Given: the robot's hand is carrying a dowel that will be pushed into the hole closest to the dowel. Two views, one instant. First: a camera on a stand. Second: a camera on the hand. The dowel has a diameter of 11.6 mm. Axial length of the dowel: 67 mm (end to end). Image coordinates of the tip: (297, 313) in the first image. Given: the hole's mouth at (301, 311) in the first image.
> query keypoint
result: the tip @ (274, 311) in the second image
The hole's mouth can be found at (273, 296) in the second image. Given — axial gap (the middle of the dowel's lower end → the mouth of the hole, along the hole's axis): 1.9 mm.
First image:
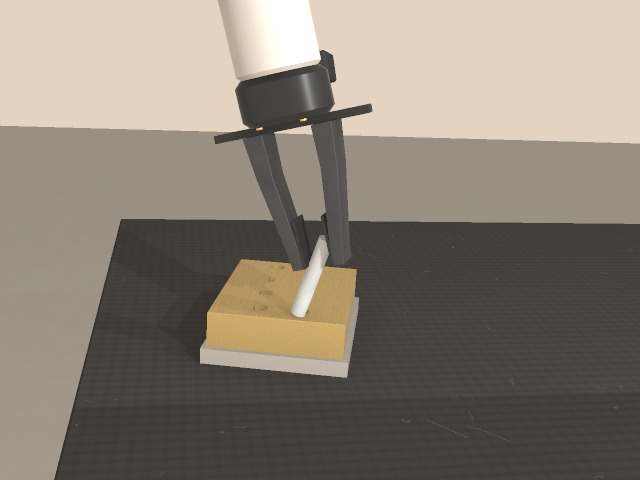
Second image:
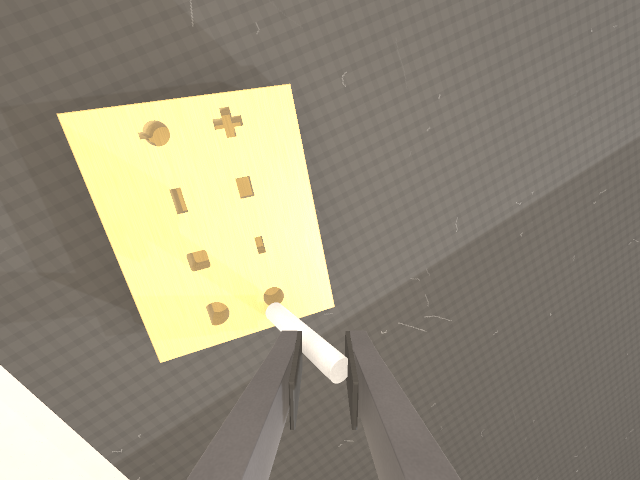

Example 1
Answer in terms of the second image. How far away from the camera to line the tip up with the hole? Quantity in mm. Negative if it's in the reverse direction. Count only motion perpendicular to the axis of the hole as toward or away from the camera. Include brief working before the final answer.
The second image: tip at (274, 311), hole at (273, 296)
The first image: tip at (297, 313), hole at (301, 311)
Let g be the gap along the axis, d the offset away from the second image's camera, and s the offset to the right in the second image
s ≈ -2.4 mm
In the second image it looks 8.7 mm out along the axis: 0.39 g + 0.92 d + 0.02 s = 8.7
In the first image it looks -1.5 mm out along the axis: 0.93 g - 0.38 d - 0.02 s = -1.5
Solving: g = 1.9 mm, d = 8.7 mm
=> -8.7

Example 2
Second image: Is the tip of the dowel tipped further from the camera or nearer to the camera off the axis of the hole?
Nearer

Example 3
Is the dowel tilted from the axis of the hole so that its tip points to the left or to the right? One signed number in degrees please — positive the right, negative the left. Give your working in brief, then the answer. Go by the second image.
Tip at (274, 311)
50 mm back along its center line: (319, 351)
If it were straight, that would be at (288, 357)
The difference has a component of 31.3 px to the right
At about 2.19 px/mm, that's 31.3 / 2.19 = 14.3 mm
Its rear end leans asin(14.3 / 50) = 17° that way, so its tip points to the left
=> -17
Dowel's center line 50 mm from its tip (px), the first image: (319, 258)
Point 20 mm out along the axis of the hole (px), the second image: (278, 310)
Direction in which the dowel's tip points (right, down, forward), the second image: [-0.56, -0.21, 0.80]
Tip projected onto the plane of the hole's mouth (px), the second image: (274, 310)
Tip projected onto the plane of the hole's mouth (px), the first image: (297, 315)

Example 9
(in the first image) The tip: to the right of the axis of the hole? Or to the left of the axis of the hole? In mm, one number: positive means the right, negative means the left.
-2.9

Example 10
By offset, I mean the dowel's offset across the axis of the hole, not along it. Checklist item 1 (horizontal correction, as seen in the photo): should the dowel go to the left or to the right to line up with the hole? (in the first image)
Right

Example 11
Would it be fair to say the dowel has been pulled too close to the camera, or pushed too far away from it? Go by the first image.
pulled

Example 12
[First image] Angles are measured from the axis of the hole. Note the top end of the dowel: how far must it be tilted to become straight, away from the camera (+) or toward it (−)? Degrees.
6°

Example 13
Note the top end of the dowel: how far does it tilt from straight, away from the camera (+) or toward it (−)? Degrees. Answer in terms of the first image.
-6°
